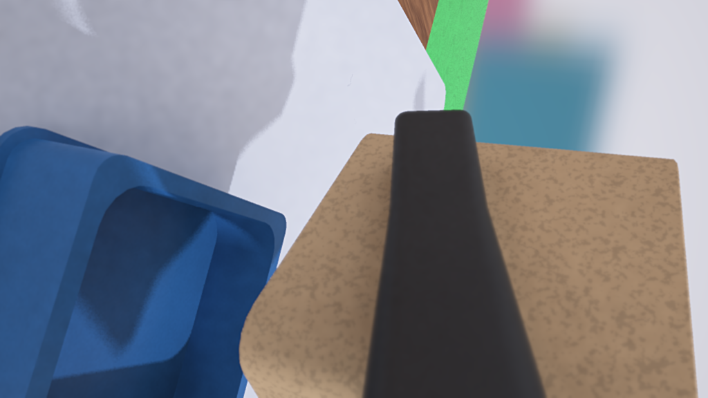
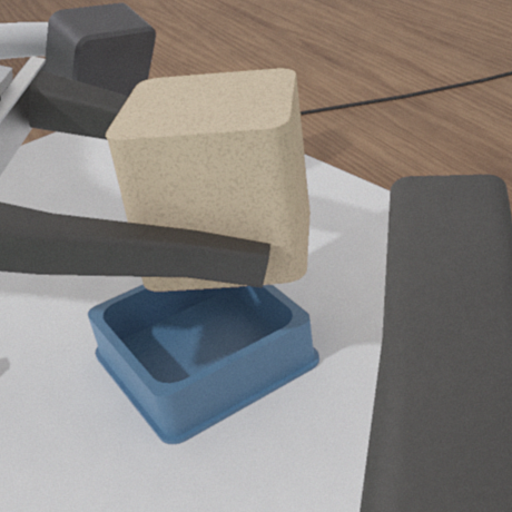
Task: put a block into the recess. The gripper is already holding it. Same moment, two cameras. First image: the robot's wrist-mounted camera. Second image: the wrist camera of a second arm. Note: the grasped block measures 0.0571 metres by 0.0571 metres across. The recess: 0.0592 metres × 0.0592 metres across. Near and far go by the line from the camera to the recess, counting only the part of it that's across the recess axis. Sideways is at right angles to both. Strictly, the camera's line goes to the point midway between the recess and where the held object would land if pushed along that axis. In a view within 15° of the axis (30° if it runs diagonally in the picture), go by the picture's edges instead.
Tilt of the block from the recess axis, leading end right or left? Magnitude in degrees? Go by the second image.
0°
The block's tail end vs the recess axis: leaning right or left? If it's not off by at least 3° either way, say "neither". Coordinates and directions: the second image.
neither
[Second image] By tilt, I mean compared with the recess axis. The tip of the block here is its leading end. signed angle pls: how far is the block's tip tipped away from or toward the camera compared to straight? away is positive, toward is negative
-4°
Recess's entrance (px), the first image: [181, 343]
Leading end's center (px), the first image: [345, 306]
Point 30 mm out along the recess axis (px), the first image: [306, 386]
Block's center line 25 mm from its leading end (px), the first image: [462, 335]
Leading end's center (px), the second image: [231, 245]
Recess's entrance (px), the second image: [196, 314]
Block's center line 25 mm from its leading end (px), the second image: [221, 183]
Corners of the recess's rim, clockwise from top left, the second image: [95, 311], [222, 253], [301, 318], [163, 390]
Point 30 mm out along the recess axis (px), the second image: [182, 251]
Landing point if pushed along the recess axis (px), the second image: [243, 309]
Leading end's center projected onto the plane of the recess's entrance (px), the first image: [226, 273]
